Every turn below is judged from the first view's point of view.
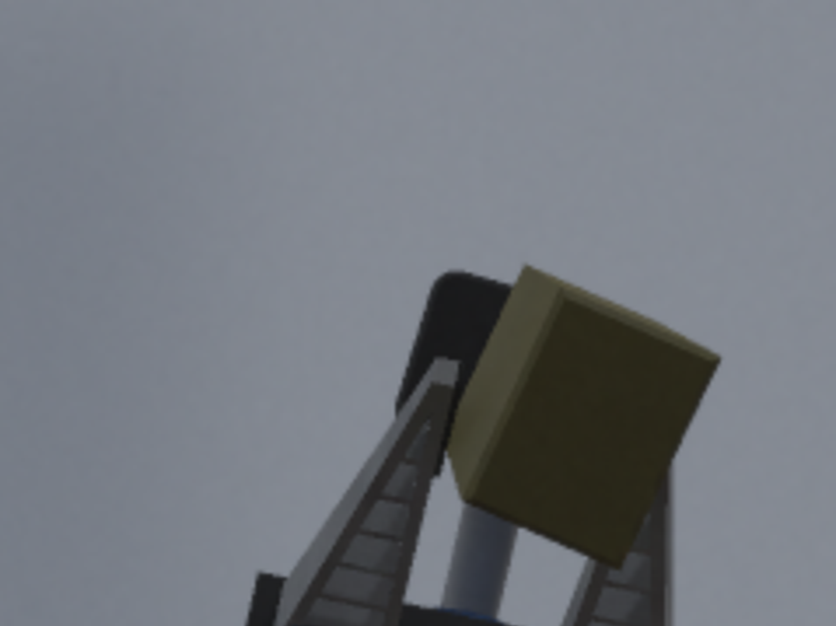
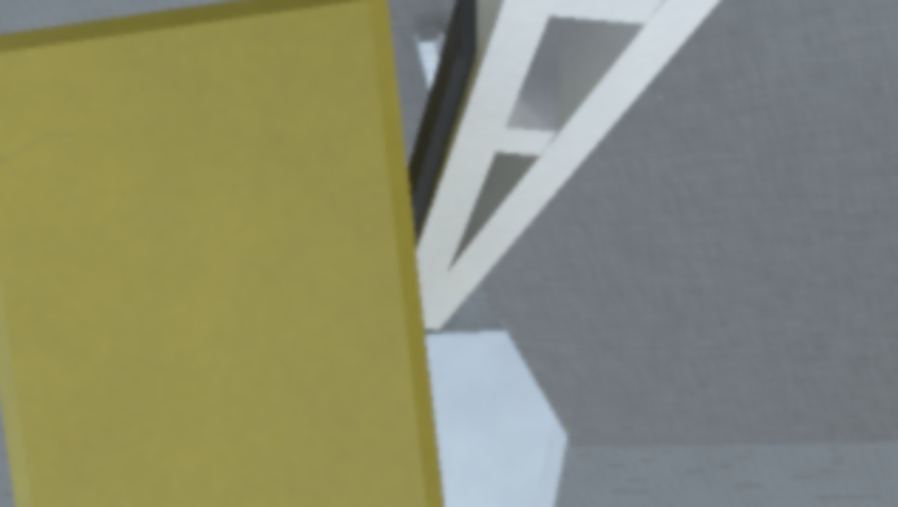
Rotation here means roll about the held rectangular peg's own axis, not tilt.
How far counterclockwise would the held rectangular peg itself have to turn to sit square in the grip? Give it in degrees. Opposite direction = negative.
13
